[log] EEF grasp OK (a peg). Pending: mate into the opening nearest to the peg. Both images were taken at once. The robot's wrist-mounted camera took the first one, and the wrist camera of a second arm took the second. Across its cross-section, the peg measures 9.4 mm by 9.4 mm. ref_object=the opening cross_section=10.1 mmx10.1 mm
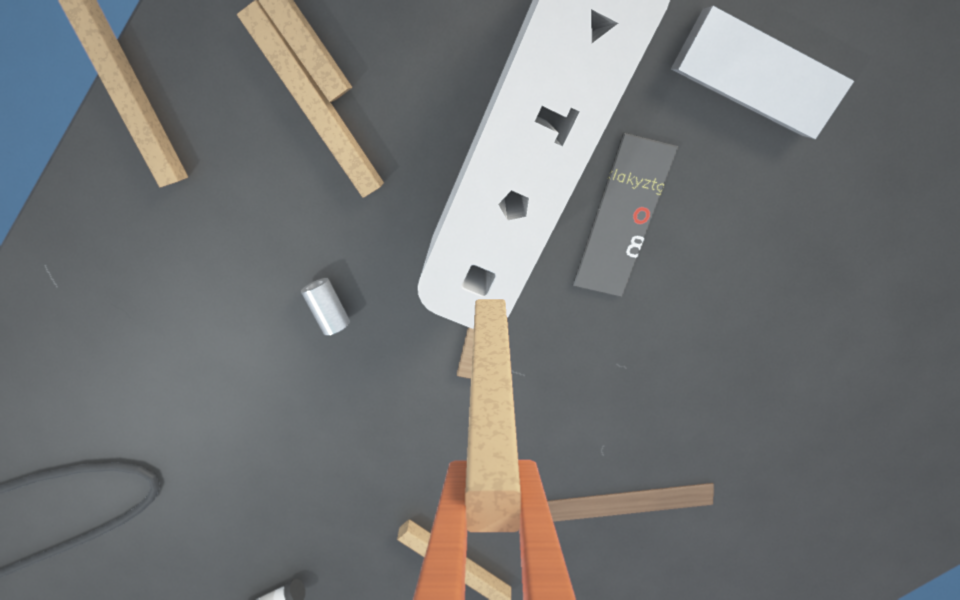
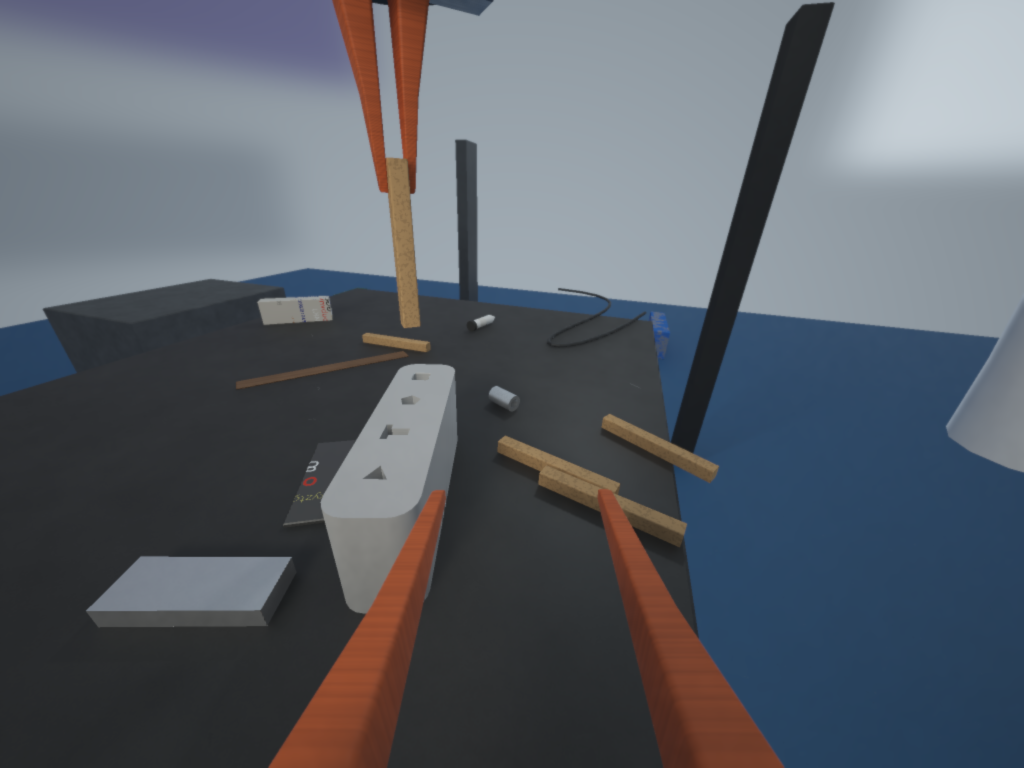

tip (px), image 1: (490, 313)
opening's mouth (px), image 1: (478, 280)
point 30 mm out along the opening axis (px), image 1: (477, 315)
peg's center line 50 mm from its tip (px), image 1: (491, 406)
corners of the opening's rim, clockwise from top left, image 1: (471, 263), (496, 274), (485, 297), (460, 287)
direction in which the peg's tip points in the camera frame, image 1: [0.01, -0.41, 0.91]
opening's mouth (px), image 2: (421, 376)
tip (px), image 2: (410, 324)
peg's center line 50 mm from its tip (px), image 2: (402, 230)
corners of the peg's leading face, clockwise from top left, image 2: (400, 323), (417, 321), (421, 326), (404, 328)
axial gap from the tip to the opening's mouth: 34.9 mm
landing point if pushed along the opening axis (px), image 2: (415, 379)
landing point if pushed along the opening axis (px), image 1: (489, 272)
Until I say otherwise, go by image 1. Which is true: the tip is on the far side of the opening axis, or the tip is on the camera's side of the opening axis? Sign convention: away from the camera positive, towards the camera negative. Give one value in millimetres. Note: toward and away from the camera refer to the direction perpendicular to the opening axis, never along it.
-3.3
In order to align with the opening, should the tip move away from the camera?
yes
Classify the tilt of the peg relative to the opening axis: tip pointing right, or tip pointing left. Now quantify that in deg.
0.0°
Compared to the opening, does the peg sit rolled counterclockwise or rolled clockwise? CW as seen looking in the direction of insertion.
counterclockwise
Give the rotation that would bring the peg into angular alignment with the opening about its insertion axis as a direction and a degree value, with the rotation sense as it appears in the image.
clockwise 24.9 deg
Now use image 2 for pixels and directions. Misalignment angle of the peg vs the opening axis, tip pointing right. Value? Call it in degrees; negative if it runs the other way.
0.0
